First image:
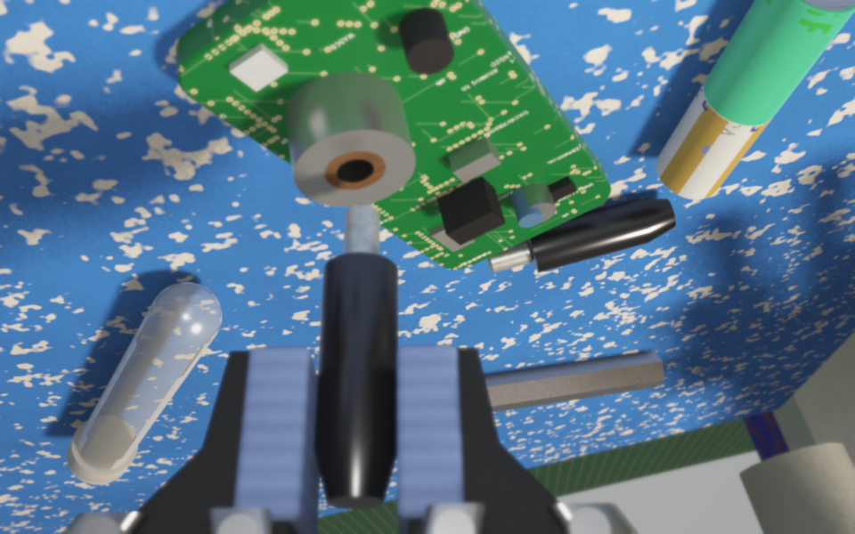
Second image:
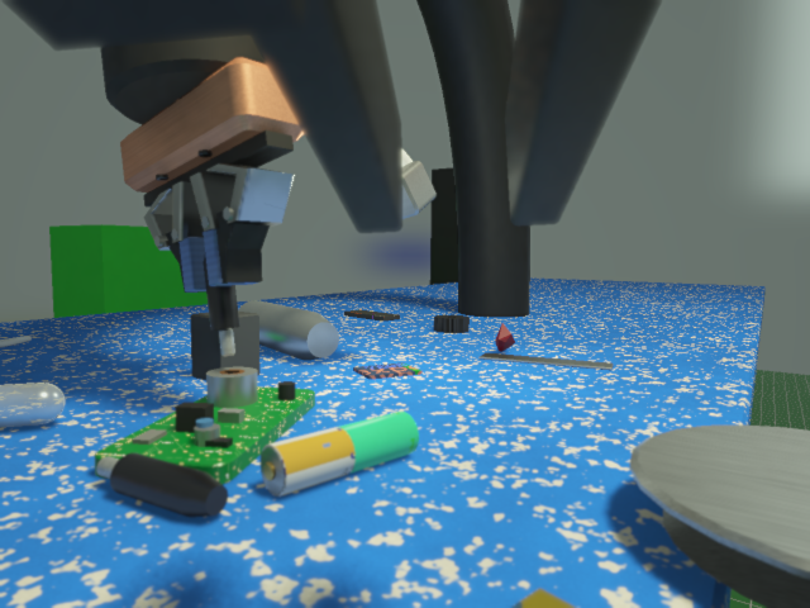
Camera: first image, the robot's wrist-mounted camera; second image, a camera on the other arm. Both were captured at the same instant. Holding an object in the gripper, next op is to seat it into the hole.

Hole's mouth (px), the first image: [355, 171]
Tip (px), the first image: [362, 210]
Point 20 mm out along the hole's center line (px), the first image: [376, 278]
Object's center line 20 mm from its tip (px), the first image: [359, 325]
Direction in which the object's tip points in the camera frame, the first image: [-0.02, -0.87, 0.50]
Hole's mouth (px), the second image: [232, 371]
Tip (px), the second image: [228, 355]
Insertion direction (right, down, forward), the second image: [-0.01, 1.00, 0.09]
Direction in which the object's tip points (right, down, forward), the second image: [0.12, 0.99, -0.02]
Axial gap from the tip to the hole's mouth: 6.7 mm
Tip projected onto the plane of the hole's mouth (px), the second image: [228, 372]
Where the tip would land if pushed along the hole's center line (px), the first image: [355, 176]
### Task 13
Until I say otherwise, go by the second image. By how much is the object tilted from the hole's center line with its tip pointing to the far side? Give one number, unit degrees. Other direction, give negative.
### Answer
-9
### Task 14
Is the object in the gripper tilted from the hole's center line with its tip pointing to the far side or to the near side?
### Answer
Near side
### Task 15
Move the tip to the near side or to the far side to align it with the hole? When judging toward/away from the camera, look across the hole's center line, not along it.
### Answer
Far side
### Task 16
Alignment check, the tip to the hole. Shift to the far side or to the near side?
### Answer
Far side
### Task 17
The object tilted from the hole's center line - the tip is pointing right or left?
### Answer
Right
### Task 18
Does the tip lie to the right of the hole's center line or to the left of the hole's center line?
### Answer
Left
